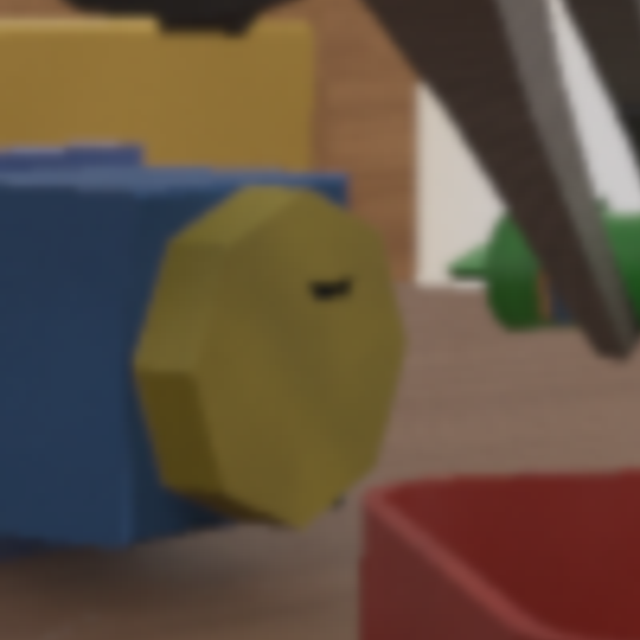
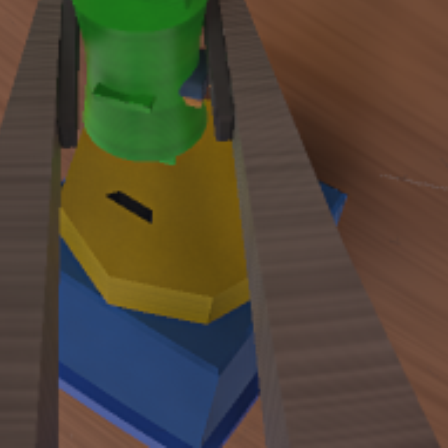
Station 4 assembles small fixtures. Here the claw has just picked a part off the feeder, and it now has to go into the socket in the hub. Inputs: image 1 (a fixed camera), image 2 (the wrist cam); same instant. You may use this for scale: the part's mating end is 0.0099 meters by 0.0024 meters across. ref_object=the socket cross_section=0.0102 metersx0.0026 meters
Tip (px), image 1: [462, 263]
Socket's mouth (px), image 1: [331, 290]
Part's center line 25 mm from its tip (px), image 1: [621, 271]
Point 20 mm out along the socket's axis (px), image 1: [443, 297]
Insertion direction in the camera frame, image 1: [-0.83, 0.07, 0.55]
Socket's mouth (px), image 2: [132, 205]
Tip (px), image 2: [147, 153]
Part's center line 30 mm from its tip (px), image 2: [140, 15]
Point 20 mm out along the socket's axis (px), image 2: [136, 141]
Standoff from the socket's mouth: 27.6 mm
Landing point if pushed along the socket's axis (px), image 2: [140, 241]
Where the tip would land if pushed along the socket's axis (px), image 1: [306, 253]
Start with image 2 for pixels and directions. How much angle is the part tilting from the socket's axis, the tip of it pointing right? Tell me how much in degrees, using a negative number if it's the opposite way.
+4
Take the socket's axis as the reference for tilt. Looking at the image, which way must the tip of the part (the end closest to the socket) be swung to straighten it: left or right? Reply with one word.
left
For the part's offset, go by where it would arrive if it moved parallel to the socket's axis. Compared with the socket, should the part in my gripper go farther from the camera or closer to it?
It should go farther from the camera.
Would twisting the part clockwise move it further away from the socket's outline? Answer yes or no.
No
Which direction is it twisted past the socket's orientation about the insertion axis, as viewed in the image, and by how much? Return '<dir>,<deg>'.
counterclockwise,16
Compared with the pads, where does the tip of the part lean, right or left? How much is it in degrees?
0°
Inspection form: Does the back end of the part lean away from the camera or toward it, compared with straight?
The back end leans 3° away from the camera.
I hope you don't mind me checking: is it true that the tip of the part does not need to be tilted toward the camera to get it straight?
Yes
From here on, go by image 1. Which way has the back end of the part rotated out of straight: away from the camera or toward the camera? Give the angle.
Away from the camera, 5°
